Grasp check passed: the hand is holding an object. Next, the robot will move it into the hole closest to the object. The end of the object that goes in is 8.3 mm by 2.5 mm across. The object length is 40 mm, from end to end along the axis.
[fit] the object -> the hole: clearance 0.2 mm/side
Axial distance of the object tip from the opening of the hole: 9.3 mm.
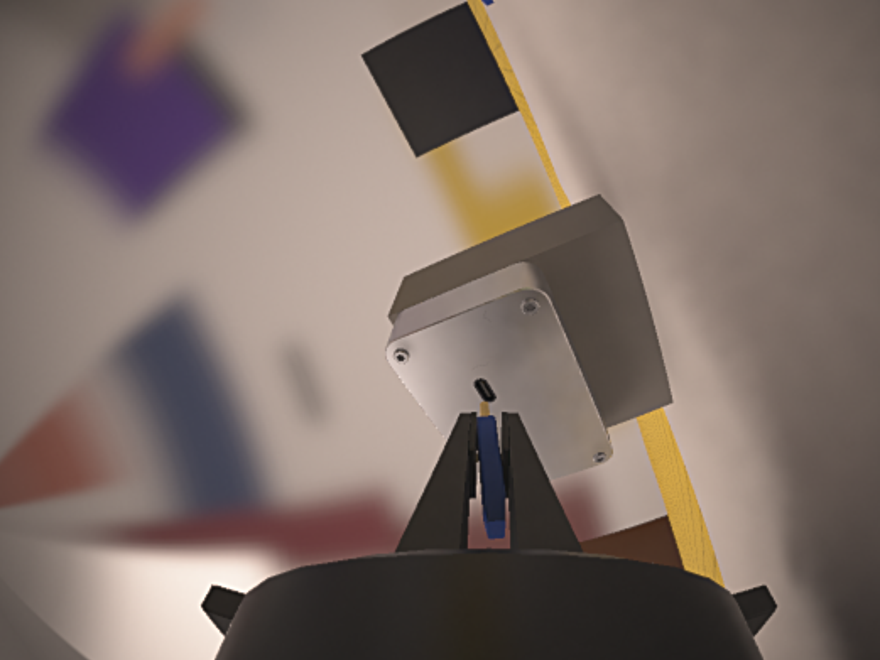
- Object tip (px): [484, 411]
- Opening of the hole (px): [484, 390]
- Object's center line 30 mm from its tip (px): [492, 495]
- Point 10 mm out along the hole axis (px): [484, 413]
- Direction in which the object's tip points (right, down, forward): [-0.08, -0.46, 0.89]
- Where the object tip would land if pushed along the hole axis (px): [484, 390]
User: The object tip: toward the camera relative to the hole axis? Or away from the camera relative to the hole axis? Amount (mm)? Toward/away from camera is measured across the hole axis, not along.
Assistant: Toward, 0.2 mm
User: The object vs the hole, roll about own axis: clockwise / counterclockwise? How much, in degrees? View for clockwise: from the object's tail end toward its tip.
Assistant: Clockwise, 25°
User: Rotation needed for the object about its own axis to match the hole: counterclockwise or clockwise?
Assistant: Counterclockwise
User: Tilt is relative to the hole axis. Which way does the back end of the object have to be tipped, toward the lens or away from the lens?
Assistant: Away from the lens
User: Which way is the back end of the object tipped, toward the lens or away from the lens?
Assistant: Toward the lens
